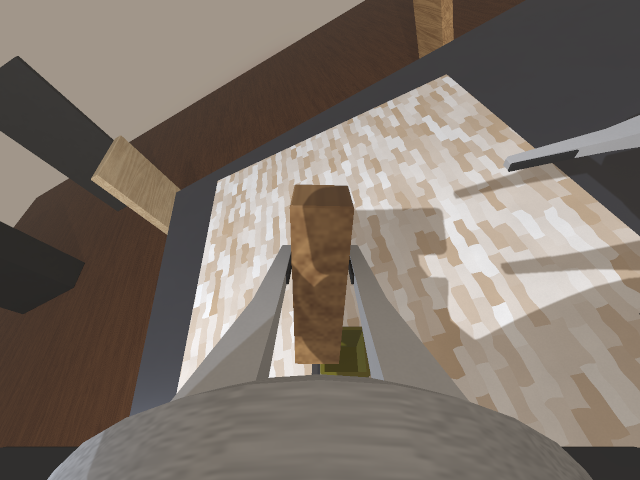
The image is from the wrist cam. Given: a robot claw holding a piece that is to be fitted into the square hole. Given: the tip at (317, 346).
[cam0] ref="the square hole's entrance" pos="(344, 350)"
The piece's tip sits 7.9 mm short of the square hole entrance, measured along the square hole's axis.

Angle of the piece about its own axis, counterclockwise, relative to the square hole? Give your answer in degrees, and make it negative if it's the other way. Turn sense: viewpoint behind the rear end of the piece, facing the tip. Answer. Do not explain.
0
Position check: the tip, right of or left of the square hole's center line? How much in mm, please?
17 mm left
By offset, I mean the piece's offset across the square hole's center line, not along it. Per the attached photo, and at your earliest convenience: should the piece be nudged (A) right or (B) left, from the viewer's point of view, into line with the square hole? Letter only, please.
A
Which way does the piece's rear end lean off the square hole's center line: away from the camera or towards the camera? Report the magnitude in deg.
21° away
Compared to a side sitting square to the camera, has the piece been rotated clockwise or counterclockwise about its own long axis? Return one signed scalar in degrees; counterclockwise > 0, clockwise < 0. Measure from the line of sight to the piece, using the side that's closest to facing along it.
1
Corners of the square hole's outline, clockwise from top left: (324, 330), (362, 330), (366, 371), (324, 371)
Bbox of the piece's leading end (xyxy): [296, 330, 337, 363]
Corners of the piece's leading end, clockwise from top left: (299, 330), (335, 330), (337, 363), (296, 363)
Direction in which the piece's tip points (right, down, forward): [-0.03, 0.86, 0.52]
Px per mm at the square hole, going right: 1.6
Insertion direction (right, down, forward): [0.00, 0.61, 0.79]
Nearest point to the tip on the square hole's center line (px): (345, 346)
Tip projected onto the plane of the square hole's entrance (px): (317, 349)
